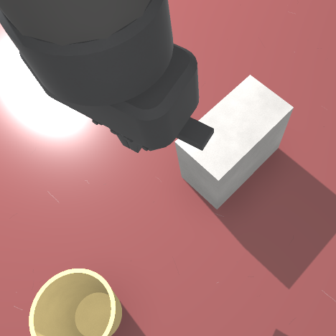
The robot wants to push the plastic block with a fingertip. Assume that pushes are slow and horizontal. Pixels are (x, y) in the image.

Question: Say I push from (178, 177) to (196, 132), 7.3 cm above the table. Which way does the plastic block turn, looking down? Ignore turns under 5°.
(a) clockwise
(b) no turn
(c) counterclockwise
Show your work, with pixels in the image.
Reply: In the image, it goes mostly up.
The center of mass is at (232, 145). Projected to the push's height, it's at (234, 131).
The push's line passes left of the center of mass.
Pushing up, left of the center of mass, turns it clockwise.
Answer: a
